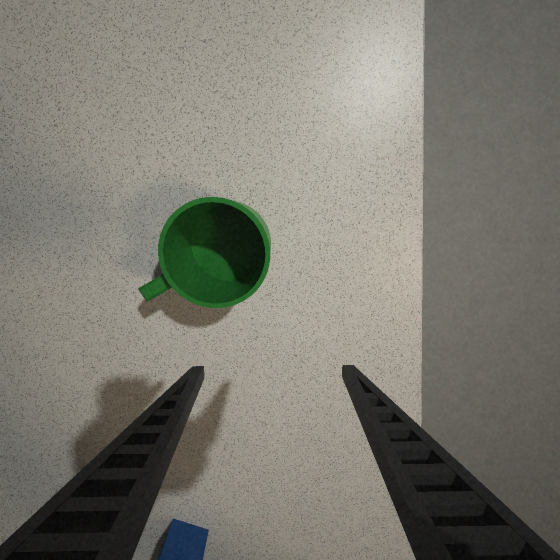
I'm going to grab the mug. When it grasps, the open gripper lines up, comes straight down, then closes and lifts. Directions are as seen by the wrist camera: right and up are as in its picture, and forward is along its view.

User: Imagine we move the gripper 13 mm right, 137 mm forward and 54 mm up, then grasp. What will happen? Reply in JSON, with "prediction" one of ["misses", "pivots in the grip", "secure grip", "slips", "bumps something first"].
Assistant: {"prediction": "secure grip"}
